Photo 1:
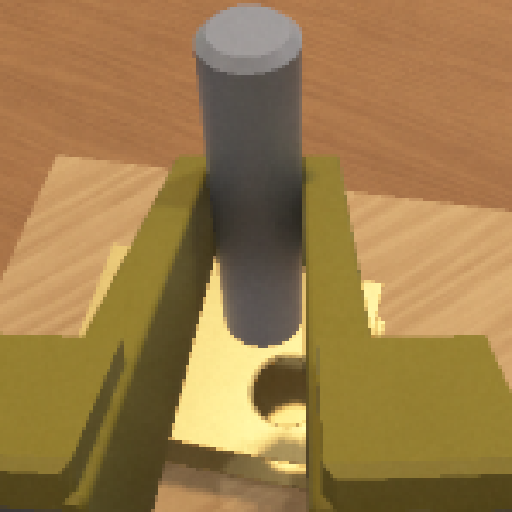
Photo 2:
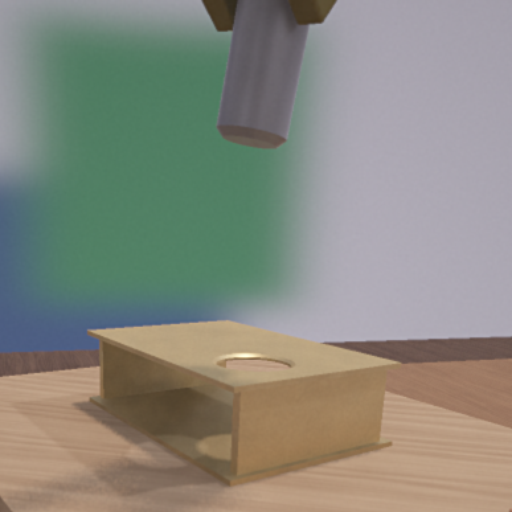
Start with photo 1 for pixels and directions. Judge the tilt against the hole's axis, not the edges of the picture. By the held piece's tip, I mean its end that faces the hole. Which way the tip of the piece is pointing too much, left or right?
It points too much to the left.

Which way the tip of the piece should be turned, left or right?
It should be turned to the right.

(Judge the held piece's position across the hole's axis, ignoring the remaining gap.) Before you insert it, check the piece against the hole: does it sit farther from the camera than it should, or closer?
Closer

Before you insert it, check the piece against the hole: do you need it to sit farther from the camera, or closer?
Farther

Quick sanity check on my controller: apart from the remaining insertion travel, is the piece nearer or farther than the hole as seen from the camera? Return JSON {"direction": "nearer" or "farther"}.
{"direction": "nearer"}

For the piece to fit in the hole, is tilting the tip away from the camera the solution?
Yes

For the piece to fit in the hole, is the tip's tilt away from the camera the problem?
No
